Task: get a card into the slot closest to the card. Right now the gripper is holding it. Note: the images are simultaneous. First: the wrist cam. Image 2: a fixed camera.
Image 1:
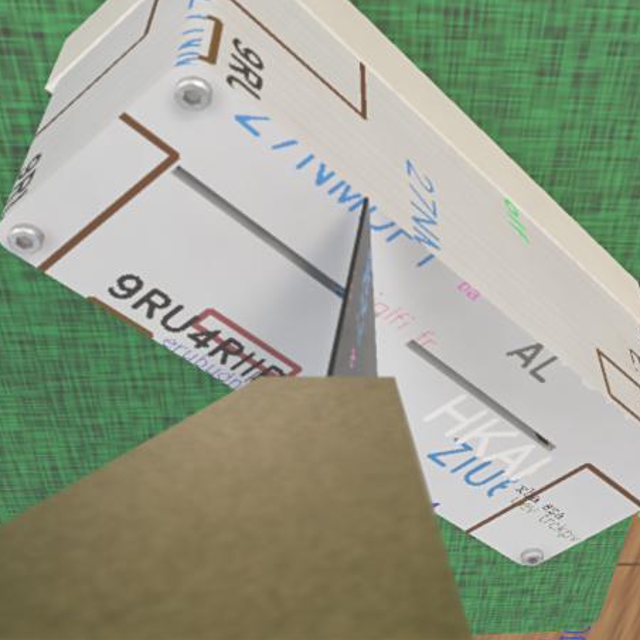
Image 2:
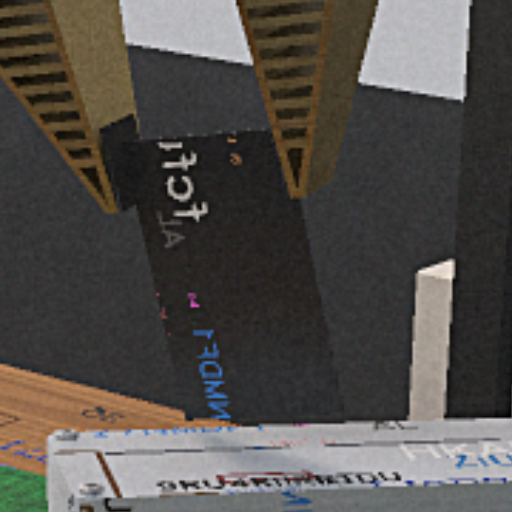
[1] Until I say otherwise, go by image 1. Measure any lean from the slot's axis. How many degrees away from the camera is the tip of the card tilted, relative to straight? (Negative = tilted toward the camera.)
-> 12°
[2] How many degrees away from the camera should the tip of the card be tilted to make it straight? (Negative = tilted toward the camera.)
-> -12°
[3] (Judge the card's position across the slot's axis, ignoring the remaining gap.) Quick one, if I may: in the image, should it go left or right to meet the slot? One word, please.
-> left
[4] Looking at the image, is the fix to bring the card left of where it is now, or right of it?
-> The fix is to bring it left.
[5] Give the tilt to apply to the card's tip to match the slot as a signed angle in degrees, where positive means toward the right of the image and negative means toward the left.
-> -7°
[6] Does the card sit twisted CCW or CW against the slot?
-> It sits twisted 40° CW.
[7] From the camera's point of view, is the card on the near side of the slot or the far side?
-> The far side.
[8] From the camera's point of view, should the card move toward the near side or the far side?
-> Toward the near side.
